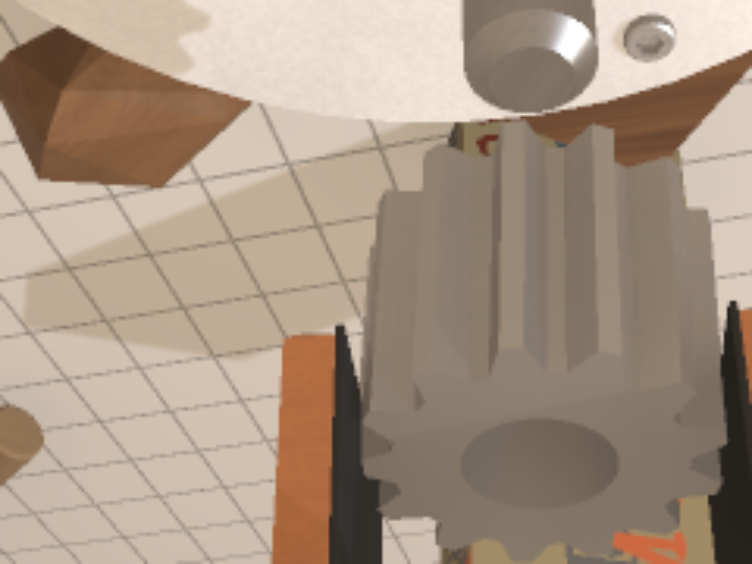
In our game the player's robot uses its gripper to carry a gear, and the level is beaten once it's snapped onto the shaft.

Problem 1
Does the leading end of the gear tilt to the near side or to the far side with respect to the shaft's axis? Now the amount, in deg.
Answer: 3° to the far side

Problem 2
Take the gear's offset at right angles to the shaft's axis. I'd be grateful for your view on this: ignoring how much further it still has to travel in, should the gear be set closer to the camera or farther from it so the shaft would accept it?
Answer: closer

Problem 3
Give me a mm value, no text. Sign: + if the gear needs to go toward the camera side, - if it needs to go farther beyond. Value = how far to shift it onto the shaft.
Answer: 3.3

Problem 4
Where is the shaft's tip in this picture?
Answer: (531, 80)

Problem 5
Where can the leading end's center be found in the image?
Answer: (539, 249)

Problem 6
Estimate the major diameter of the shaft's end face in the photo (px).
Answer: 87

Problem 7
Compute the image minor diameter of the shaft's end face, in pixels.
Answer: 65

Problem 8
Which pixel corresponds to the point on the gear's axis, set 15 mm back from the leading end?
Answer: (539, 401)

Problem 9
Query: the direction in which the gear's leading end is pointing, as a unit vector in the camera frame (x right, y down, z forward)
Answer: [0.03, -0.85, 0.52]

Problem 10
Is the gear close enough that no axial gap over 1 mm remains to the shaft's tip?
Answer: No

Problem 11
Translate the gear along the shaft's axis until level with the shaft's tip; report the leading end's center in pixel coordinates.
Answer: (531, 110)
